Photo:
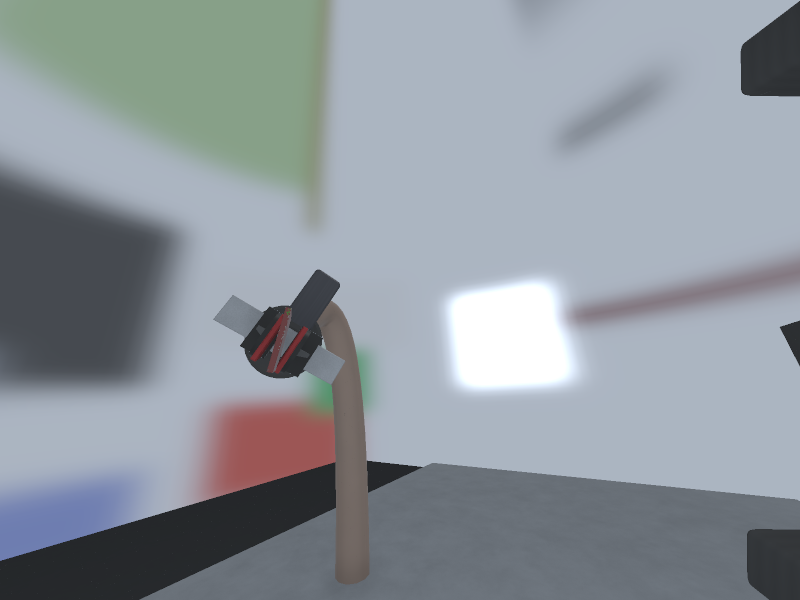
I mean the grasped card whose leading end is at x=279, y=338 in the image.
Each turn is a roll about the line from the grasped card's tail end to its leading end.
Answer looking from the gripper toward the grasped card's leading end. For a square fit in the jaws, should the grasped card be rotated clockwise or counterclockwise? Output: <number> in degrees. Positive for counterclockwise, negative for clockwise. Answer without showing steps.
18.6
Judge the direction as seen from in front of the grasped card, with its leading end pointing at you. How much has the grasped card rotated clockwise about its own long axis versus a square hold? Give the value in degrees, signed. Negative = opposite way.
-18.6
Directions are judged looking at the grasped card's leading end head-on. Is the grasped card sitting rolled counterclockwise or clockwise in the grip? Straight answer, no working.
counterclockwise
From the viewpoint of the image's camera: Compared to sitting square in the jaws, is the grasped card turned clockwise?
no
